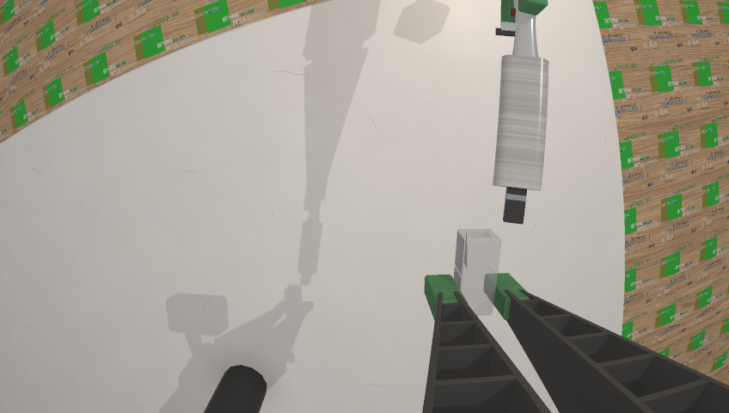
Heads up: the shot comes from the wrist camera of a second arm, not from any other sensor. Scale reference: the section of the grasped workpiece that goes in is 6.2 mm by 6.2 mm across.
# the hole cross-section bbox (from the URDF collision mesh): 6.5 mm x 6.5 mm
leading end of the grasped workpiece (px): (512, 222)
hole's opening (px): (478, 233)
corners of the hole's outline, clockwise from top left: (466, 230), (485, 230), (491, 236), (471, 237)
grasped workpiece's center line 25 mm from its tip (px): (520, 143)
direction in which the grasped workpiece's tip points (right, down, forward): [-0.10, 0.99, 0.07]
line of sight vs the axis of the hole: 73.2°
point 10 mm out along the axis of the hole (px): (481, 202)
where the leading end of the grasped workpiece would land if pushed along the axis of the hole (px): (511, 232)
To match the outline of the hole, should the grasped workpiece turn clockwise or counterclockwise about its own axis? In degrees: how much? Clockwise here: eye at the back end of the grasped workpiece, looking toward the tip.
17.2° counterclockwise
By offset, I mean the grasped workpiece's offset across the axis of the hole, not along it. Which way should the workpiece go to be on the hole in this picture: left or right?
left
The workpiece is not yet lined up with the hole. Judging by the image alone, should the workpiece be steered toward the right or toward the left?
Toward the left
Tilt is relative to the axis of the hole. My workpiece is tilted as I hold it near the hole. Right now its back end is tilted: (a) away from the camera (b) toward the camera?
a
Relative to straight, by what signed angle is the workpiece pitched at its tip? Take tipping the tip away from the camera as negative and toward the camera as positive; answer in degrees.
+11.3°
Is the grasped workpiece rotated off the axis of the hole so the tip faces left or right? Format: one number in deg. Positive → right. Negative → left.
-1.9
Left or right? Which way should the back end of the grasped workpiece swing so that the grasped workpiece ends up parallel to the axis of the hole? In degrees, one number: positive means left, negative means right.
+1.9
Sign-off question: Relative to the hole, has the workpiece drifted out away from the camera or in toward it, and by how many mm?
Out away from the camera, 4 mm
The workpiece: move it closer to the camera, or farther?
Closer
